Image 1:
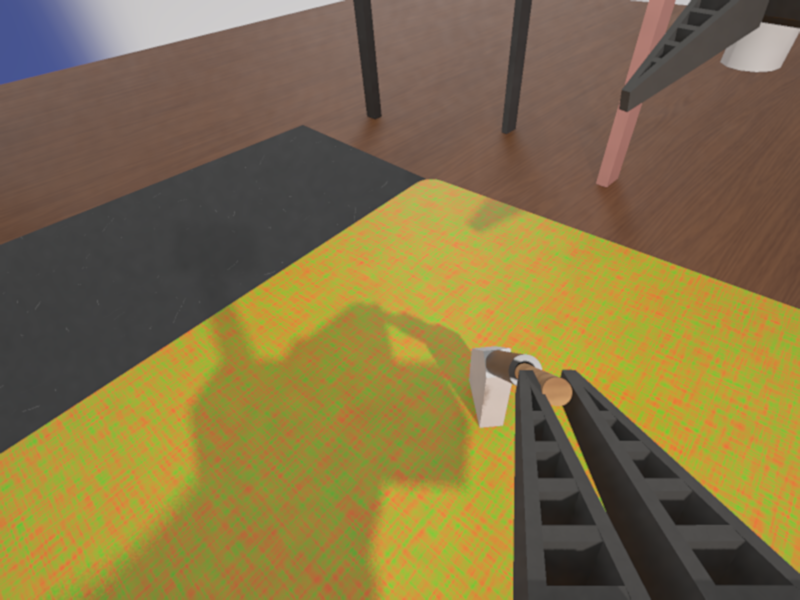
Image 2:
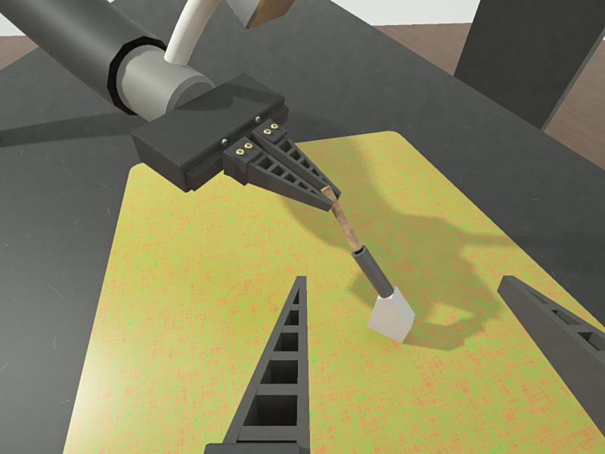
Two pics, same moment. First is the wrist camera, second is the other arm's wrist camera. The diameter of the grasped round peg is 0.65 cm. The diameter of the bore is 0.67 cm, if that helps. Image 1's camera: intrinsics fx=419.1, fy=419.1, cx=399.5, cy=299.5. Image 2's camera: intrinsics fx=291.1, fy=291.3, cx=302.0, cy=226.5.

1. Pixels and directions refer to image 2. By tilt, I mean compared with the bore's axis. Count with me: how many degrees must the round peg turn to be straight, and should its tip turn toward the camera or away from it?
5.0 degrees, away from the camera.

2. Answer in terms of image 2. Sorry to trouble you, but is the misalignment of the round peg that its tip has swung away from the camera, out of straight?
No

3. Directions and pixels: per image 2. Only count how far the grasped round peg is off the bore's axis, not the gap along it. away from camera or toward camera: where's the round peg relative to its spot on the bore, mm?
away from camera, 0.8 mm

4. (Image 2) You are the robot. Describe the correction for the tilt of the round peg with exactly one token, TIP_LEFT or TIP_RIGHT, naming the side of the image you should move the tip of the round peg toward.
TIP_RIGHT

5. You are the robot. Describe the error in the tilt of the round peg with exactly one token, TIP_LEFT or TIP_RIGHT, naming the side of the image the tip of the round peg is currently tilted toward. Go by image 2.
TIP_LEFT
